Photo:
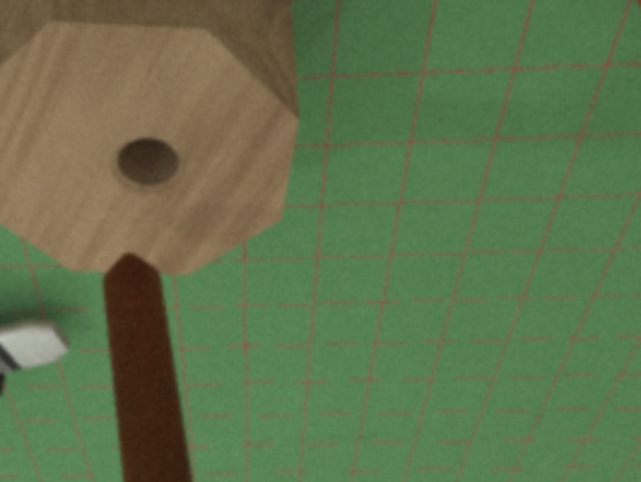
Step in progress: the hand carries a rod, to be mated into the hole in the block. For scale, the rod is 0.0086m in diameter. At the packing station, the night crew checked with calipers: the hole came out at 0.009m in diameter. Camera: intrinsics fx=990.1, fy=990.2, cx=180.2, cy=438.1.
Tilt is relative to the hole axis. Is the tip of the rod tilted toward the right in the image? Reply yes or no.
no
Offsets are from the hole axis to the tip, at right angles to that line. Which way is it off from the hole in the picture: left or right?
Left
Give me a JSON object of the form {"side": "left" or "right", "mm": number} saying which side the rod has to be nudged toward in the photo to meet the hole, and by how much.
{"side": "right", "mm": 2.1}
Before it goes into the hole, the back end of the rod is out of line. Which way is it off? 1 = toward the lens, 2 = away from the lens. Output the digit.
1
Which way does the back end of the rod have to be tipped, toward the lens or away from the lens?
Away from the lens
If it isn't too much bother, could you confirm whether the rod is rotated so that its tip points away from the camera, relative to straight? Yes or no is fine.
Yes
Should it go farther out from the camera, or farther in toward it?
Farther in toward the camera, 10.1 mm.
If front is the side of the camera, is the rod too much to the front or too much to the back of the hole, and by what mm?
Too much to the back, 10.1 mm.
